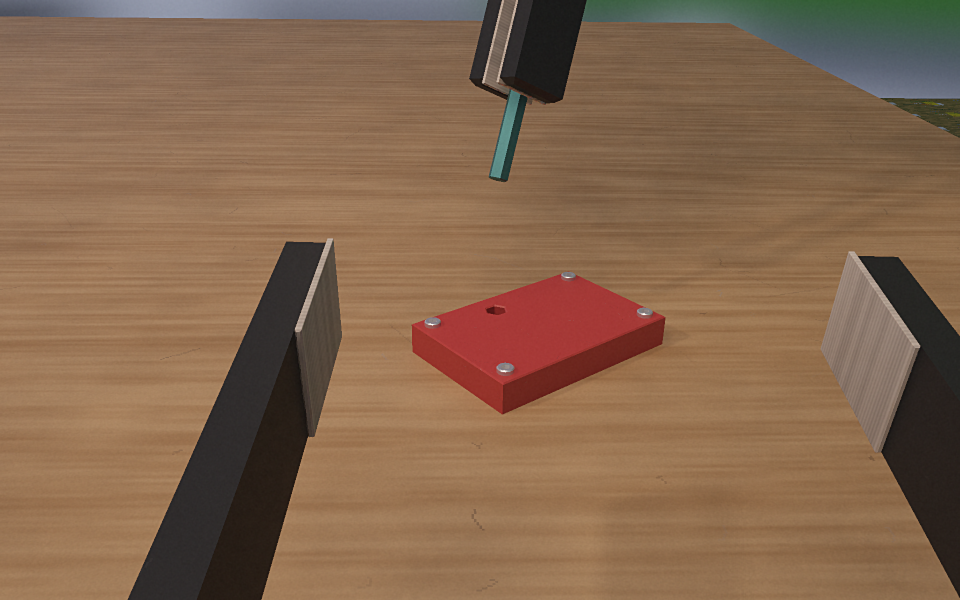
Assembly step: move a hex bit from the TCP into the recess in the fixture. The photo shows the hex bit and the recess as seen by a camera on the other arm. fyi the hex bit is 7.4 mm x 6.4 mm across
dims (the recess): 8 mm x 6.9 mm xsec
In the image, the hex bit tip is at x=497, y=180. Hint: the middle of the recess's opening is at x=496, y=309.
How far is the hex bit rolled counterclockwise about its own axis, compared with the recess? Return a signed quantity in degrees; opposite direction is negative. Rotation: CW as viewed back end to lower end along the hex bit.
-1

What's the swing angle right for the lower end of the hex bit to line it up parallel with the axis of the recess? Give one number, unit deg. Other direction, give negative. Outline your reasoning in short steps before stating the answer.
Lower end at x=497, y=180
30 mm back along its center line: x=517, y=97
If it were straight, that would be at x=499, y=94
The difference has a component of 18.5 px right
At about 2.9 px/mm, that's 18.5 / 2.9 = 6.4 mm
Its back end leans asin(6.4 / 30) = 12° that way, so its lower end points left
Answer: +12

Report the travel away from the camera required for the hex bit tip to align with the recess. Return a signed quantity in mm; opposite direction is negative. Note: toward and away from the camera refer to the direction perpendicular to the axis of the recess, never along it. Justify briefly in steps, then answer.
Lower end at x=497, y=180, recess at x=496, y=309
Gap along the axis ≈ 50.2 mm
Pushed straight in, it lands at x=494, y=307
Its miss has a component of 2.6 px away from the camera
Scale that way ≈ 1.18 px/mm
Offset = 2.6 / 1.18 = 2.2 mm
Answer: -2.2

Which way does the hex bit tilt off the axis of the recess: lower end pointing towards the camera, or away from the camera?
towards

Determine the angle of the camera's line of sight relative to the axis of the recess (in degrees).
63°

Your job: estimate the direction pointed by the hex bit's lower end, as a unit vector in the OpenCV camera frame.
[-0.23, 0.97, 0.01]
